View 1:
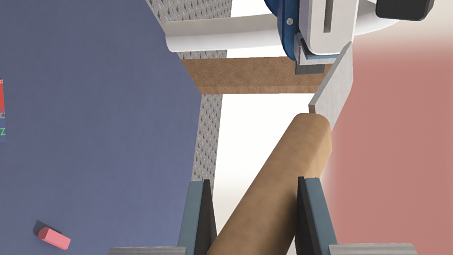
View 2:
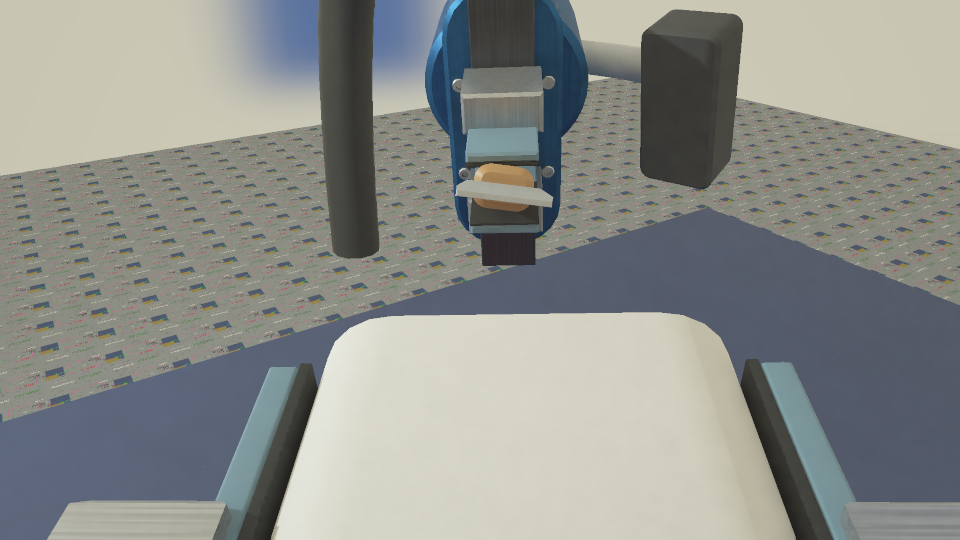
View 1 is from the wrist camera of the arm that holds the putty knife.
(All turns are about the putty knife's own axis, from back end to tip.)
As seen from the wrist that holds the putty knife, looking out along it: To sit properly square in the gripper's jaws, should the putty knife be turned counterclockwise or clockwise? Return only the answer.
clockwise
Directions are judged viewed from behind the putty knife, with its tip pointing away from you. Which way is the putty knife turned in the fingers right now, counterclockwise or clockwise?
counterclockwise
